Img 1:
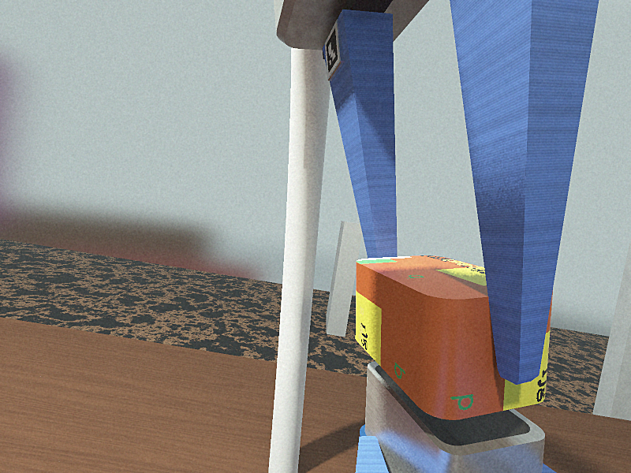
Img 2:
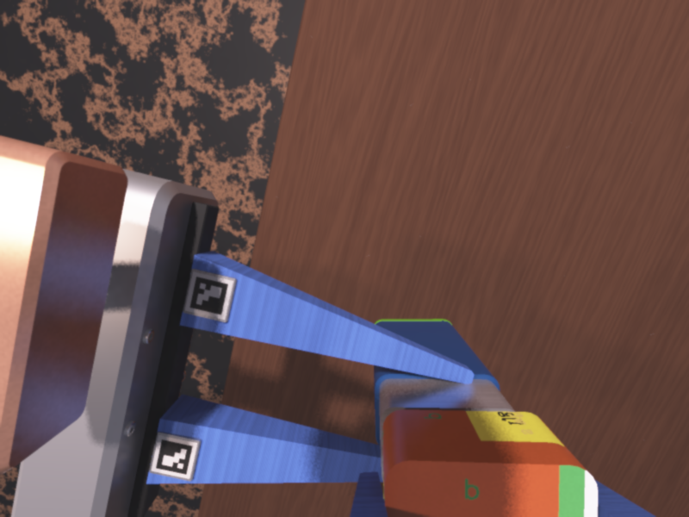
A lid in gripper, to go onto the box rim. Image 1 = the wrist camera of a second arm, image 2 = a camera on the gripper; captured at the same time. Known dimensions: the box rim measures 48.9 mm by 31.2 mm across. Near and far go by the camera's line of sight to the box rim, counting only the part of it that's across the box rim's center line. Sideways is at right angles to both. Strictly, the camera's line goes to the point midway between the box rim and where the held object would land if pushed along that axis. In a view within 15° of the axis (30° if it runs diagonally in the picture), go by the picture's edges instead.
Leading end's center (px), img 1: [433, 361]
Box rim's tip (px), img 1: [441, 393]
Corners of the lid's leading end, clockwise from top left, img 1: [350, 334], [432, 325], [558, 400], [434, 425]
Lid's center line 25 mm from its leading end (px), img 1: [436, 283]
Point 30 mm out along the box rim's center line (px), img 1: [446, 298]
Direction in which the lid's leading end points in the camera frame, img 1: [0.00, 0.99, 0.11]
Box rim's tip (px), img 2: [449, 449]
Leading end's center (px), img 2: [462, 461]
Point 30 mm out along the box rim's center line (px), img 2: [471, 513]
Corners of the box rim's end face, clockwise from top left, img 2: [380, 407], [519, 408], [517, 491], [381, 487]
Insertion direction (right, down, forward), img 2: [0.07, -0.10, 0.99]
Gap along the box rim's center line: 9 mm
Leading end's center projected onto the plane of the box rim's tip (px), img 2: [456, 445]
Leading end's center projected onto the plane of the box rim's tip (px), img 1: [432, 389]

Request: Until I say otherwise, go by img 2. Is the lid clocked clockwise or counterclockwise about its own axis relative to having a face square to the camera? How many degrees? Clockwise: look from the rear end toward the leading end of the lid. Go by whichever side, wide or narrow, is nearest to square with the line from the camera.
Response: Clockwise, 20°

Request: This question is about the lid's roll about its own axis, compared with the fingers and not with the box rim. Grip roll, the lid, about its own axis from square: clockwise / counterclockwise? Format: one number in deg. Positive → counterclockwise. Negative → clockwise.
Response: 0

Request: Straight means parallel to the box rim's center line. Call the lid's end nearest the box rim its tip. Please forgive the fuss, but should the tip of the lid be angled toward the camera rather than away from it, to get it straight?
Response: Yes

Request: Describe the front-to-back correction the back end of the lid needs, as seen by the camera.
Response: Leaning away from the camera

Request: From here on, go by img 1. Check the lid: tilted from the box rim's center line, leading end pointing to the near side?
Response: No

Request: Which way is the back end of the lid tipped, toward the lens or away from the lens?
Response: Toward the lens
